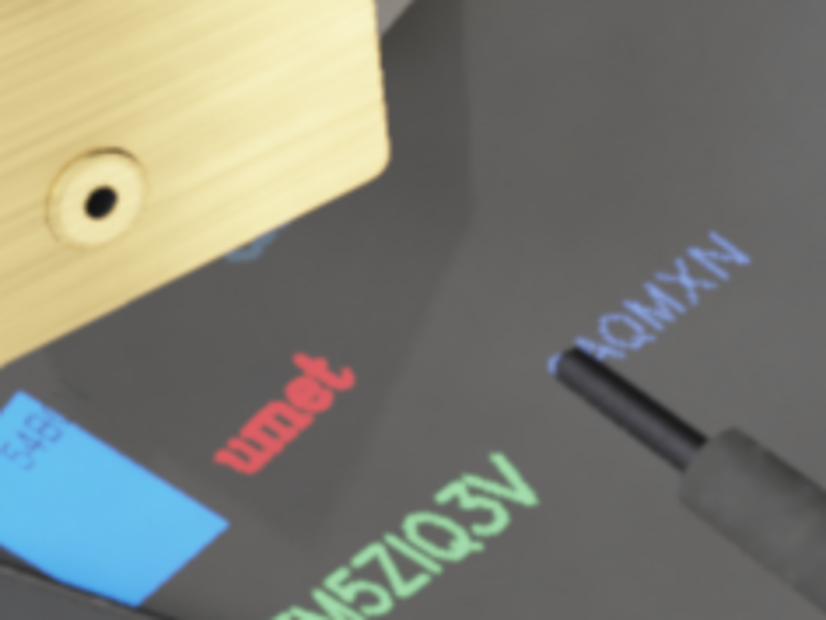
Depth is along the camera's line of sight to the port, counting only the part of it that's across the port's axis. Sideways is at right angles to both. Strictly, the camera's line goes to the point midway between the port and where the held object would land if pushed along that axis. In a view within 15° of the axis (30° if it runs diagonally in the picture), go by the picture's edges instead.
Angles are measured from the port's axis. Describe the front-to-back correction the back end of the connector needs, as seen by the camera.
Leaning toward the camera
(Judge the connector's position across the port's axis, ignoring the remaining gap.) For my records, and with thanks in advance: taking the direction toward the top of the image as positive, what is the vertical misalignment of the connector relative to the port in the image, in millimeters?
+18.3 mm
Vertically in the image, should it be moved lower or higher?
Lower
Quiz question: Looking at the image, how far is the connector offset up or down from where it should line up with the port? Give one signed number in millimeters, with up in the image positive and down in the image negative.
+18.3 mm
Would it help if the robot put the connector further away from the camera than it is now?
No
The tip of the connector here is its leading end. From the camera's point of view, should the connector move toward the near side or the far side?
Toward the near side.
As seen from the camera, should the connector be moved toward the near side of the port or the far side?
near
